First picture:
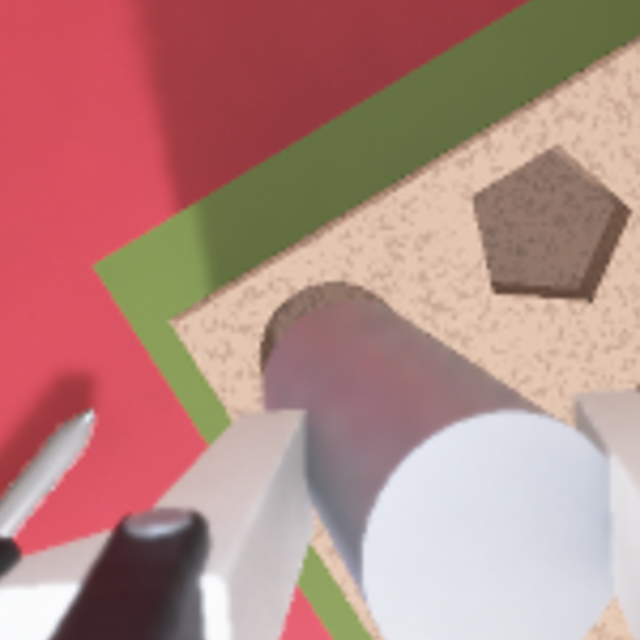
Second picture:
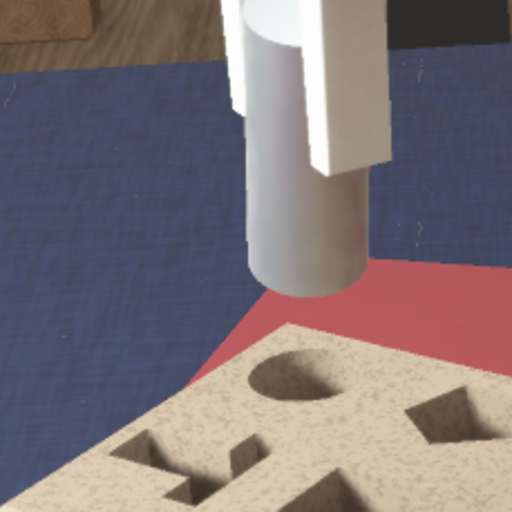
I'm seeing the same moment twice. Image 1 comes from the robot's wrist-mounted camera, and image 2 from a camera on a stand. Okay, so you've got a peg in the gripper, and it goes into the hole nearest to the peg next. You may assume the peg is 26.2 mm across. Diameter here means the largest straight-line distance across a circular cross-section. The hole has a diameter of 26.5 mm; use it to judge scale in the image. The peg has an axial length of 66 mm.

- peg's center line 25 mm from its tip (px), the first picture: (392, 432)
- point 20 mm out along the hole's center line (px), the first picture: (325, 380)
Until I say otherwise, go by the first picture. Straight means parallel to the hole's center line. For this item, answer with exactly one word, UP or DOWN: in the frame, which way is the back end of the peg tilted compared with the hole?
DOWN
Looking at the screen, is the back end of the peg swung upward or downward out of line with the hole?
downward
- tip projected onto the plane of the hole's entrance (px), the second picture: (319, 381)
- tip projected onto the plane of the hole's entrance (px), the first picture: (362, 351)
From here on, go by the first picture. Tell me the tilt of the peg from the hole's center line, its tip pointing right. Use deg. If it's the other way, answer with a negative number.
-16.0
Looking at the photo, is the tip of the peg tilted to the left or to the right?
To the left.
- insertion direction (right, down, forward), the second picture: [0.05, 0.93, 0.37]
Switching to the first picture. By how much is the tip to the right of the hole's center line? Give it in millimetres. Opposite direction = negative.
5
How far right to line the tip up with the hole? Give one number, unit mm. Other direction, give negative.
-5
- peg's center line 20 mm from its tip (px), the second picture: (308, 186)
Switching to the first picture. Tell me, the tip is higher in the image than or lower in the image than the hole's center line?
higher
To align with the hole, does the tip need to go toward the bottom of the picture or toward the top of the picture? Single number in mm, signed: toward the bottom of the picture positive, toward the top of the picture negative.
1
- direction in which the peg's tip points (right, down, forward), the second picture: [-0.05, 0.80, 0.60]
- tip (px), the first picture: (350, 387)
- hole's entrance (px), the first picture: (335, 357)
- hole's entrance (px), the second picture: (307, 374)
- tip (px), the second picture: (308, 258)
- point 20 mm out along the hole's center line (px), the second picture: (300, 293)
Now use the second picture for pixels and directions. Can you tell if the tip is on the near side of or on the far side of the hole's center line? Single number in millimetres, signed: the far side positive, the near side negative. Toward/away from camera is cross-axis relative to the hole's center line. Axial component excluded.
-4
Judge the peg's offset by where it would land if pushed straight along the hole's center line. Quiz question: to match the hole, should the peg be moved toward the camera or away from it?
Away from it
